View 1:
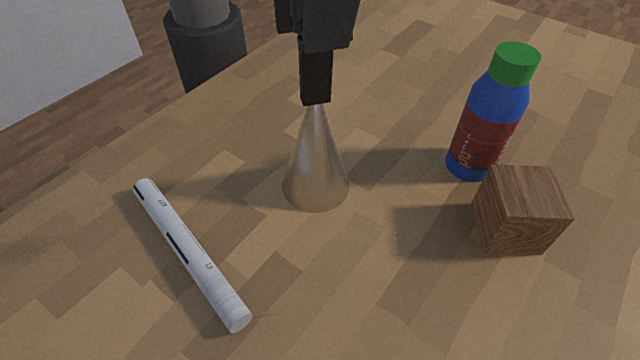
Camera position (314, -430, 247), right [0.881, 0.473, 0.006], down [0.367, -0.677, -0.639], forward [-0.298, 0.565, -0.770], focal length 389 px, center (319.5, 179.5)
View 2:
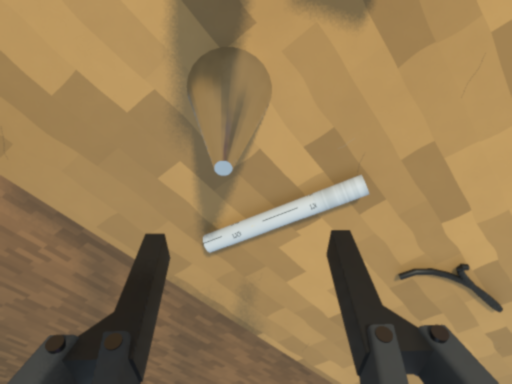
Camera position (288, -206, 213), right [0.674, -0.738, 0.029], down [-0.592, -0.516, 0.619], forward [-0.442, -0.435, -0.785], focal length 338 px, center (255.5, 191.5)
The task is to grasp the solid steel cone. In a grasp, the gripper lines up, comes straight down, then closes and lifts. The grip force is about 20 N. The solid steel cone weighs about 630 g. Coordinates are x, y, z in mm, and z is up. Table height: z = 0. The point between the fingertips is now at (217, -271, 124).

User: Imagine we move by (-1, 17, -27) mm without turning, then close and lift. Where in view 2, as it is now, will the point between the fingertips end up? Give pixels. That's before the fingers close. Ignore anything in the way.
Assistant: (216, 179)

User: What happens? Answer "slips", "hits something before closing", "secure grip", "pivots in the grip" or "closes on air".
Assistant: closes on air
